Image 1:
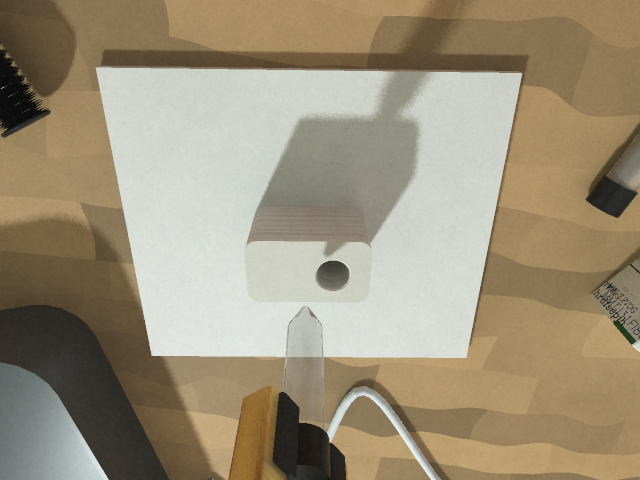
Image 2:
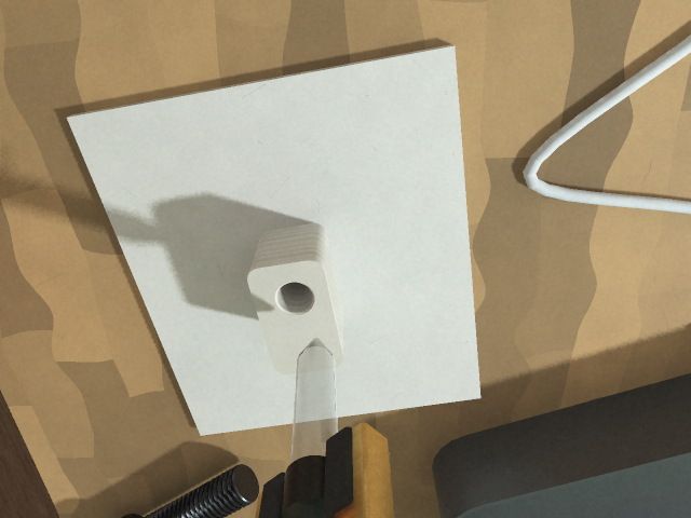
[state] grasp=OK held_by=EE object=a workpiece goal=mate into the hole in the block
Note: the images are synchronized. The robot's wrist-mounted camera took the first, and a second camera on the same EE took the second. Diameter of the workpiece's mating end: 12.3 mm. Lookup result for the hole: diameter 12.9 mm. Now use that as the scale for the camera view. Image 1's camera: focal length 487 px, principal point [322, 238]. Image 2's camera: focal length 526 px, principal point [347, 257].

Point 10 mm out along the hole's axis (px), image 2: [292, 314]
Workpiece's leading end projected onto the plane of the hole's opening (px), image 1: [306, 289]
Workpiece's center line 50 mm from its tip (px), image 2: [314, 456]
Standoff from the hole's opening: 13.2 mm
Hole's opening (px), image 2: [294, 298]

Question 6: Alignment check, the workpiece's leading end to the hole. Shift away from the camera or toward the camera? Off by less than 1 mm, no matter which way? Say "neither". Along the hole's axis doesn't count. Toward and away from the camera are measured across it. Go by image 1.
Toward

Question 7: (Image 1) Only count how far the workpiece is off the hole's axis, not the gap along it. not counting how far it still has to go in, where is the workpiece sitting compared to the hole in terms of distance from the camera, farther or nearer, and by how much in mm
farther, 6.2 mm
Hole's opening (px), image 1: [333, 275]

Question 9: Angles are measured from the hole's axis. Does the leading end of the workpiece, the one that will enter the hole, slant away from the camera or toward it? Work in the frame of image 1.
toward
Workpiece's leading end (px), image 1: [305, 309]
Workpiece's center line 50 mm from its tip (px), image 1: [302, 421]
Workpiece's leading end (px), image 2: [316, 341]
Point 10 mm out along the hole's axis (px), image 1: [333, 290]
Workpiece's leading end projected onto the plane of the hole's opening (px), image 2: [317, 319]
